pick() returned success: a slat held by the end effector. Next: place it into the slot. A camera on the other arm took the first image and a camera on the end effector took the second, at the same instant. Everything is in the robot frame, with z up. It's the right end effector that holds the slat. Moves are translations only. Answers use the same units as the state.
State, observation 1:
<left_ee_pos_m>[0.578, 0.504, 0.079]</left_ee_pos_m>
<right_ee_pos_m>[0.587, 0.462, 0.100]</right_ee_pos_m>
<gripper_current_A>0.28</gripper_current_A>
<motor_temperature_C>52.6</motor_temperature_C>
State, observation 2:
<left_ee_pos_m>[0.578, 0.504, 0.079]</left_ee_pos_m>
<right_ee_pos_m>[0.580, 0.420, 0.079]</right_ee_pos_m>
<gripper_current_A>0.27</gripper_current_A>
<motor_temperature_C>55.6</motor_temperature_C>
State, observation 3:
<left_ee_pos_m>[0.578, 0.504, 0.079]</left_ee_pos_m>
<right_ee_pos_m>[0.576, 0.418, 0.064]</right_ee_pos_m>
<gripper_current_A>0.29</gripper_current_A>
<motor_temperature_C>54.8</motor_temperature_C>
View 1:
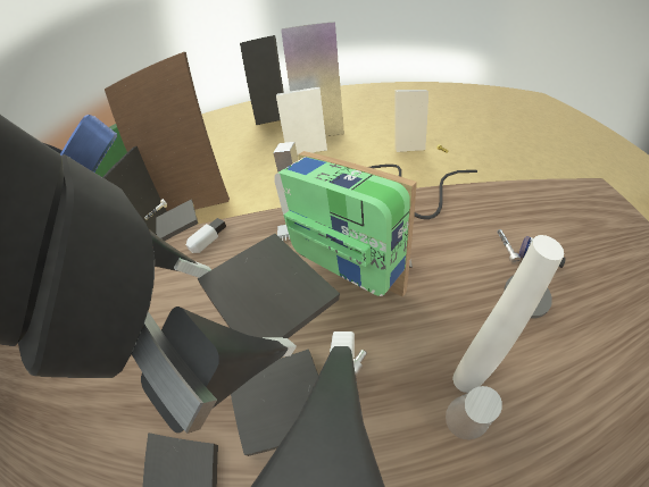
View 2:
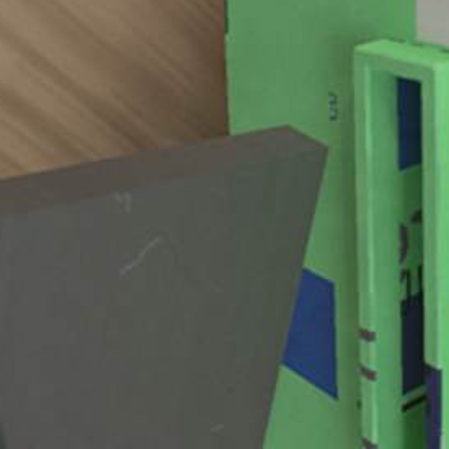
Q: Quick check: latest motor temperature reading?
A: 54.8 C
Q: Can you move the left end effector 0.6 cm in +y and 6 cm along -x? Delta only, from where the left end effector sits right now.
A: [-0.060, 0.006, 0.000]
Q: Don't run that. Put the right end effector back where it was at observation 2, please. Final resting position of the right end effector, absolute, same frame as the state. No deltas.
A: [0.580, 0.420, 0.079]
